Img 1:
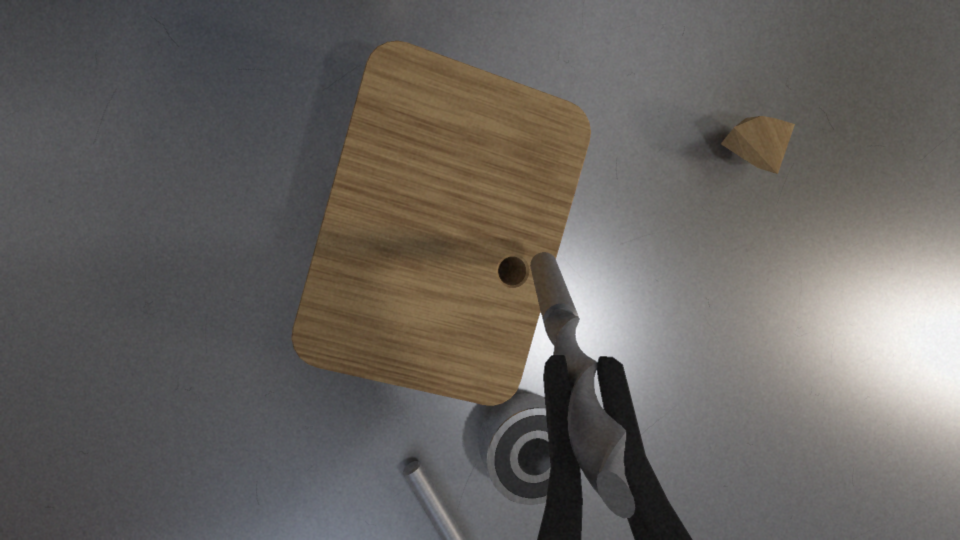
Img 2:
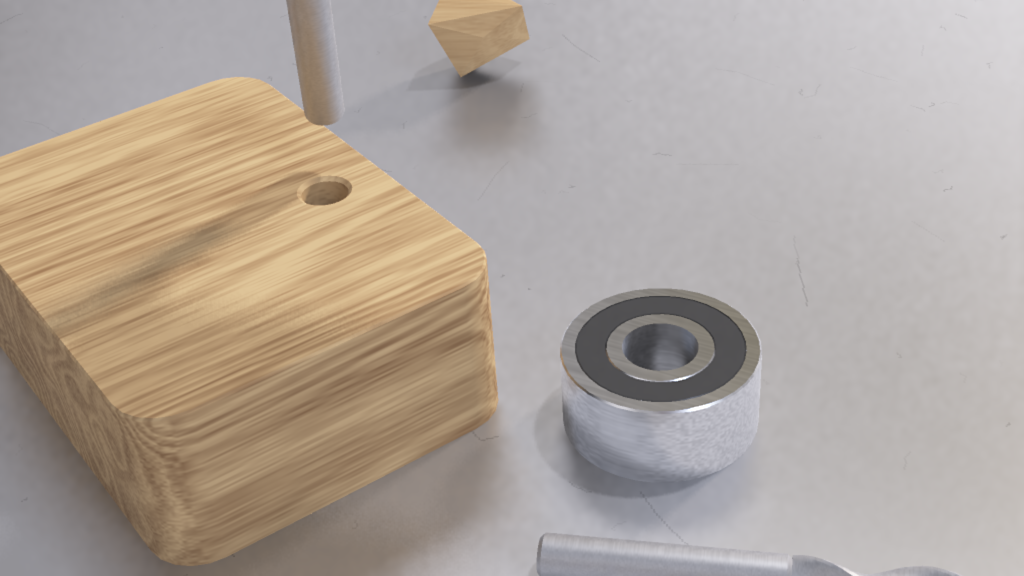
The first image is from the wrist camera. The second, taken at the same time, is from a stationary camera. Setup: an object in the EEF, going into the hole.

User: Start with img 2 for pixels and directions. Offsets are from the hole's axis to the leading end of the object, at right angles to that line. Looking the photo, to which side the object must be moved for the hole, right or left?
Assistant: Left
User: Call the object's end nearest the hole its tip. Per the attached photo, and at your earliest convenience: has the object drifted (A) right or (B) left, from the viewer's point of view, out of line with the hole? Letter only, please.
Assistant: A
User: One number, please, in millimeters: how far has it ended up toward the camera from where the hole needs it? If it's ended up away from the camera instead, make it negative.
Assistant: -5.7 mm
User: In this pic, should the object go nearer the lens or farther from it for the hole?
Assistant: Nearer
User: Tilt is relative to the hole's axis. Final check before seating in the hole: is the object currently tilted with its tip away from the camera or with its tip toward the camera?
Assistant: It is tilted with its tip 18° away from the camera.
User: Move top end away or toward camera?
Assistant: away
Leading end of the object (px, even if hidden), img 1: [543, 264]
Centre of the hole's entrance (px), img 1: [512, 271]
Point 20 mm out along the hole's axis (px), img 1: [531, 276]
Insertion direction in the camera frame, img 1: [-0.19, -0.07, 0.98]
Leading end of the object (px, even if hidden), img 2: [324, 113]
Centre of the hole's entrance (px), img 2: [324, 190]
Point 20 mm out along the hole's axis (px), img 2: [309, 95]
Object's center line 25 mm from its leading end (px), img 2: [310, 14]
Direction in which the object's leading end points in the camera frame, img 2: [0.00, 0.59, 0.81]
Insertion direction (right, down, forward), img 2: [0.06, 0.81, 0.59]
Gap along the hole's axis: 12.9 mm
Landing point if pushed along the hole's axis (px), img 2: [333, 173]
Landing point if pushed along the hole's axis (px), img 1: [530, 261]
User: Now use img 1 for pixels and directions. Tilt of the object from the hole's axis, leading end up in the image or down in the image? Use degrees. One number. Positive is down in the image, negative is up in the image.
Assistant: -16
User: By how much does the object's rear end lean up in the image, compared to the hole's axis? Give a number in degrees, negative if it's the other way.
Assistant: -16
